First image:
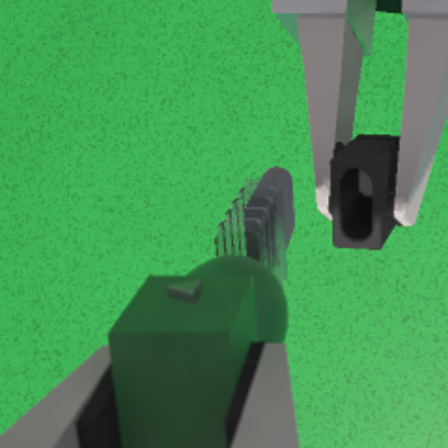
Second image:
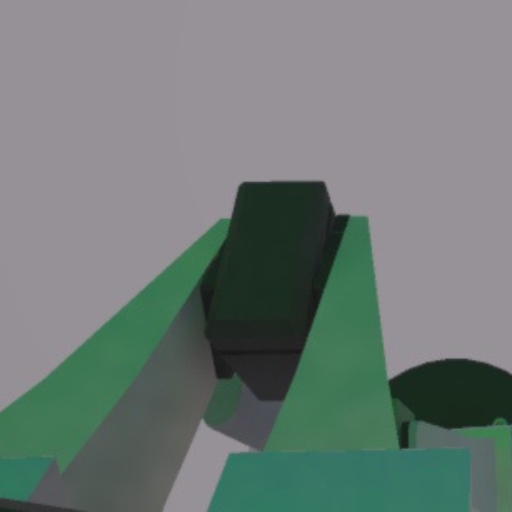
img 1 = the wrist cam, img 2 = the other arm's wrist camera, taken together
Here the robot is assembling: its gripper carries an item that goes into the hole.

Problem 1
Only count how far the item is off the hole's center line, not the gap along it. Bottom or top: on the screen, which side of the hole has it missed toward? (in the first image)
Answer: top

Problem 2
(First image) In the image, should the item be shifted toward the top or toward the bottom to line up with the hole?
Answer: Toward the bottom

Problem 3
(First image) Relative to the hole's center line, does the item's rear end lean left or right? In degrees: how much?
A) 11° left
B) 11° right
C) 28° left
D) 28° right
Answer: B

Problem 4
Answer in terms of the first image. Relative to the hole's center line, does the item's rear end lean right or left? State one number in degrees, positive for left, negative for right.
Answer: -11

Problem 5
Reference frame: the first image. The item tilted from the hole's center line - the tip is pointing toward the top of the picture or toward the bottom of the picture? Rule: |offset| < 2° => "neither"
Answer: neither

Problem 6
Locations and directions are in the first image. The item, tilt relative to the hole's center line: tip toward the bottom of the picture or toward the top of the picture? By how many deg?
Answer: 1° up
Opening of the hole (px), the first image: (355, 205)
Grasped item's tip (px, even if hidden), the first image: (279, 201)
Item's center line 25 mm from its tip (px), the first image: (257, 250)
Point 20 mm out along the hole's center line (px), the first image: (328, 239)
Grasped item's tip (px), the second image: (226, 373)
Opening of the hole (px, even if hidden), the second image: (308, 328)
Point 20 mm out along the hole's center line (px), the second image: (332, 375)
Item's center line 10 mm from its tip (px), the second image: (257, 392)
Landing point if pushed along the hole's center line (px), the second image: (207, 352)
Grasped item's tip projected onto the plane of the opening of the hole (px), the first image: (293, 188)
